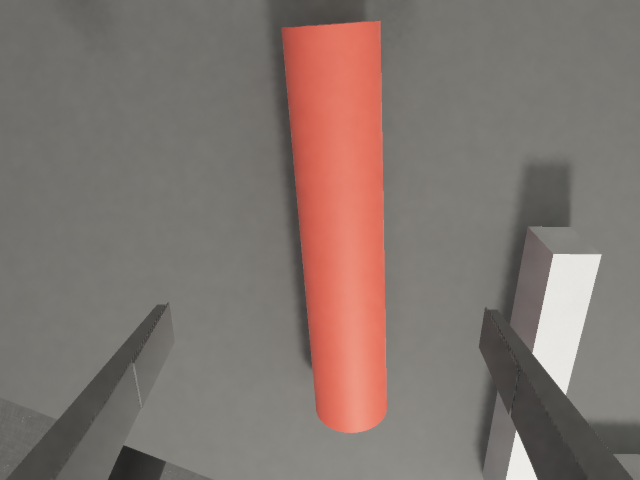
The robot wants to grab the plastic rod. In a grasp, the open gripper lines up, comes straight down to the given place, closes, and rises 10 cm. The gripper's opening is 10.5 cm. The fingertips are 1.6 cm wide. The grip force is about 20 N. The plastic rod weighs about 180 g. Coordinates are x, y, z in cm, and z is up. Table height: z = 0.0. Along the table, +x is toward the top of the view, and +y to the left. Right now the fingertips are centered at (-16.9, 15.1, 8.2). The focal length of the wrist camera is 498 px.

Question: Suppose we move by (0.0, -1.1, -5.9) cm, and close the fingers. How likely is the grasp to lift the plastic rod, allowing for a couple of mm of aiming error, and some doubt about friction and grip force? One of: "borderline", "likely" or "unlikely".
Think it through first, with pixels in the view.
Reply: Open fingertips: (234, 249) and (469, 252)
Their height above the table: 2.3 cm
Way in: clear.
The fingers overlap it by 1.5 cm from their tips.
Width at the pads: 3.7 cm
Once gripped, the pads press on it about 15° from head-on.
Weight: about 180 g
Center of mass: (342, 246), 0.0 cm horizontally from the middle of where it's gripped
The pads can hold that.
Answer: likely
